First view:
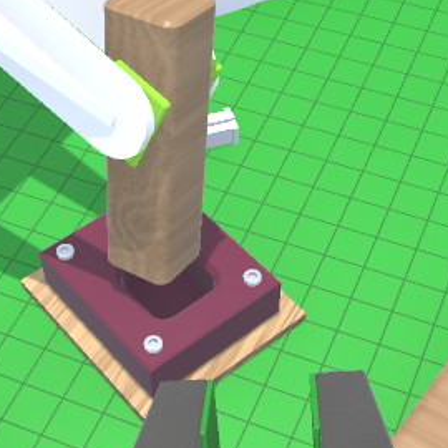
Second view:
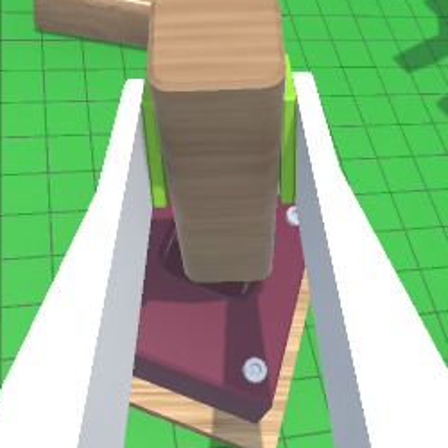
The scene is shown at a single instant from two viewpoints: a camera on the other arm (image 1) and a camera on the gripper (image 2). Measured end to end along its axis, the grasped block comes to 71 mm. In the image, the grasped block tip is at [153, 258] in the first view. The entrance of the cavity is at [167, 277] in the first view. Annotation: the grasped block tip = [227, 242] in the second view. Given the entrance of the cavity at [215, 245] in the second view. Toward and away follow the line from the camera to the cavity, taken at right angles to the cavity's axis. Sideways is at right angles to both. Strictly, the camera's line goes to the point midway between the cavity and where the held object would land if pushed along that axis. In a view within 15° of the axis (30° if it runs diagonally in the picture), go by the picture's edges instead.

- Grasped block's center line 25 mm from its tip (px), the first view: [156, 178]
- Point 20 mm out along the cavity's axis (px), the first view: [163, 228]
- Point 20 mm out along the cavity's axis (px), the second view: [233, 201]
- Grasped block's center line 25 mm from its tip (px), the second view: [224, 187]
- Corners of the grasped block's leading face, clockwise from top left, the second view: [188, 208], [263, 206], [268, 277], [188, 280]
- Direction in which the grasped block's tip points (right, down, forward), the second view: [0.05, 0.58, 0.81]
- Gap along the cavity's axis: 7.6 mm
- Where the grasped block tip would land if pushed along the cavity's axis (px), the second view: [220, 257]
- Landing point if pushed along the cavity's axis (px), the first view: [155, 275]
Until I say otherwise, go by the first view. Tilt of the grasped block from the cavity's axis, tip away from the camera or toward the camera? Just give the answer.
Toward
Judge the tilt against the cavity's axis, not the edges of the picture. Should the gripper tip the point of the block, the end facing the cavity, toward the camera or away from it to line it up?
Away from it
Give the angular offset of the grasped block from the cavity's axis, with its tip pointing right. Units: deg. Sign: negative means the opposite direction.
-6
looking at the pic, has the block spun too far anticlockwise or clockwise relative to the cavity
anticlockwise
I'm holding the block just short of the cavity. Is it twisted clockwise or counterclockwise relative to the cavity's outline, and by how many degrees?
Counterclockwise, 18 degrees.
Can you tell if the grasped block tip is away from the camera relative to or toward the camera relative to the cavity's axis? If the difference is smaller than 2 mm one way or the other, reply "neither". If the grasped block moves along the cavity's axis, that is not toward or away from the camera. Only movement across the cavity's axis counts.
neither
